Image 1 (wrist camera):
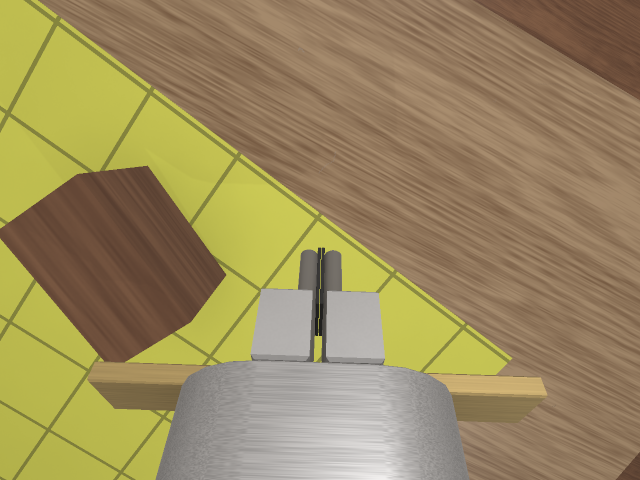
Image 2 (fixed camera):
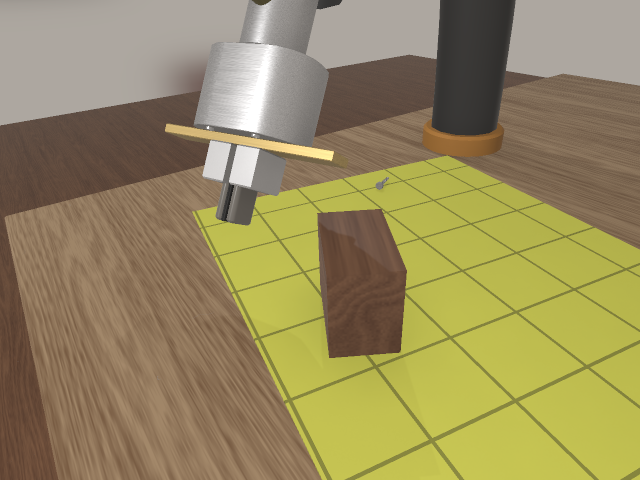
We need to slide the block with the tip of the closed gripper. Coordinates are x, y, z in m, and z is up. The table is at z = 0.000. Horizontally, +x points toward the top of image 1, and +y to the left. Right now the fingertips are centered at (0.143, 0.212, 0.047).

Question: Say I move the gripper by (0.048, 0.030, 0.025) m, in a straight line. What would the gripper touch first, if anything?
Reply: Nothing
